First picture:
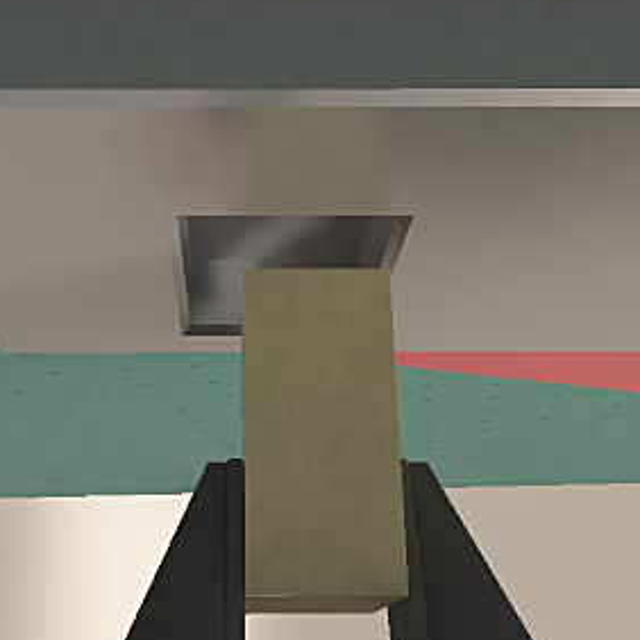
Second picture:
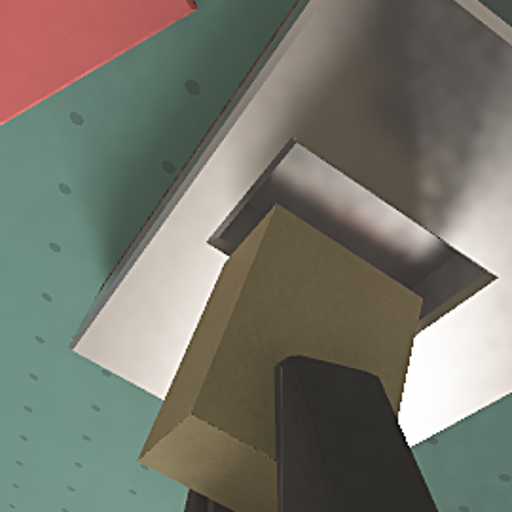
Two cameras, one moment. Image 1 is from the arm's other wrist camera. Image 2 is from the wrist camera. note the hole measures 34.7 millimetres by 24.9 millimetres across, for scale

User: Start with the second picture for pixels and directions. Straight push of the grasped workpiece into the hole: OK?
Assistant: Yes. It's lined up and straight, so slide it straight in.
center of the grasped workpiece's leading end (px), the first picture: x=308, y=311
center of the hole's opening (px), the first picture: x=281, y=284
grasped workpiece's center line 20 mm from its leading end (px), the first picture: x=312, y=463
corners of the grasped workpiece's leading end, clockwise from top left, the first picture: x=243, y=268, x=389, y=268, x=360, y=346, x=241, y=347
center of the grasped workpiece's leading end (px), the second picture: x=321, y=279
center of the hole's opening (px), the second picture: x=346, y=259
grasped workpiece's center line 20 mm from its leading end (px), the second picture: x=288, y=381
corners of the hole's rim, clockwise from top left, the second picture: x=294, y=148, x=486, y=277, x=387, y=348, x=215, y=242
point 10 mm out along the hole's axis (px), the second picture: x=332, y=306
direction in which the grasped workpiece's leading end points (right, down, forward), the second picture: [0.25, -0.74, 0.62]
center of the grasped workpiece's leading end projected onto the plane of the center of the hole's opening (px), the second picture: x=326, y=265
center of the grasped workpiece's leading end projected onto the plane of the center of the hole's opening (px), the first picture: x=307, y=288

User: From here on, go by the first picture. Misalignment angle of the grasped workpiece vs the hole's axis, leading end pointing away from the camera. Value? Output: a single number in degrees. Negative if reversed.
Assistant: 0
